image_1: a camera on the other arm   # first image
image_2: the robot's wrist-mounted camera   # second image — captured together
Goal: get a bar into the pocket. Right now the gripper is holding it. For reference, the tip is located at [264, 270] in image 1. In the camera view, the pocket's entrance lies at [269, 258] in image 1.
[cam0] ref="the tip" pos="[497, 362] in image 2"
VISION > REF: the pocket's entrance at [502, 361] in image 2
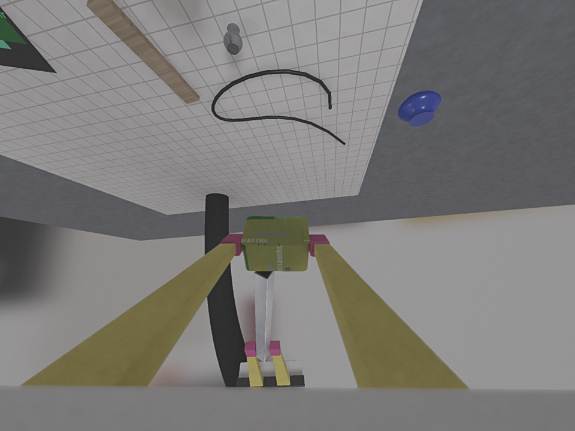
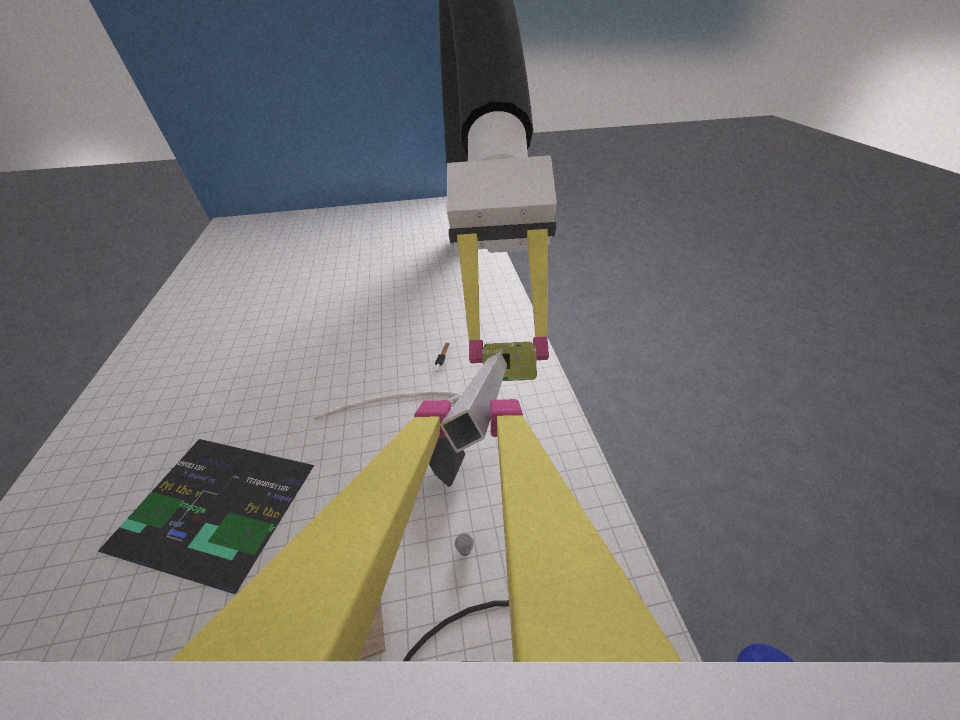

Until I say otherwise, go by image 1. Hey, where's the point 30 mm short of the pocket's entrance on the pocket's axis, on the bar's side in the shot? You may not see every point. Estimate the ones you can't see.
[271, 286]
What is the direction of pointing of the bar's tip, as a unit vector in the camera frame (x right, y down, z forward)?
[0.08, -0.78, -0.62]
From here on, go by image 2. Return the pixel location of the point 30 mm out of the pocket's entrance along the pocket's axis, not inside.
[502, 369]
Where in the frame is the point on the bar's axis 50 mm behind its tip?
[489, 376]
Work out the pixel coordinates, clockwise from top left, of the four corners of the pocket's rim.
[494, 354], [509, 353], [510, 368], [494, 369]
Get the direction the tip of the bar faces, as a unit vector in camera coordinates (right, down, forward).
[0.12, -0.15, 0.98]
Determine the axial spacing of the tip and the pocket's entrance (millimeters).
10 mm
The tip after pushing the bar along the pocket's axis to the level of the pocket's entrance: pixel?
[497, 359]
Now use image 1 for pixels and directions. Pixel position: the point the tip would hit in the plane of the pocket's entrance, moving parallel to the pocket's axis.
[263, 259]
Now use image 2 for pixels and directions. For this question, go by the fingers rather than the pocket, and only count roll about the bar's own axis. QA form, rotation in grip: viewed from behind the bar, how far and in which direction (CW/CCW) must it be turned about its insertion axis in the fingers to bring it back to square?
28.9° CW
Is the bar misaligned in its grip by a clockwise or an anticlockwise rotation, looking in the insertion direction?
Anticlockwise
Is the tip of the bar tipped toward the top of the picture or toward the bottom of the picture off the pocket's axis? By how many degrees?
Down, 0.1 degrees
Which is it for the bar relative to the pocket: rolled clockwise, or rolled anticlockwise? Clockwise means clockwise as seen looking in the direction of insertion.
Anticlockwise
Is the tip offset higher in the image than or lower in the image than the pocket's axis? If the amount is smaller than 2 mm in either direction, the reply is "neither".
neither
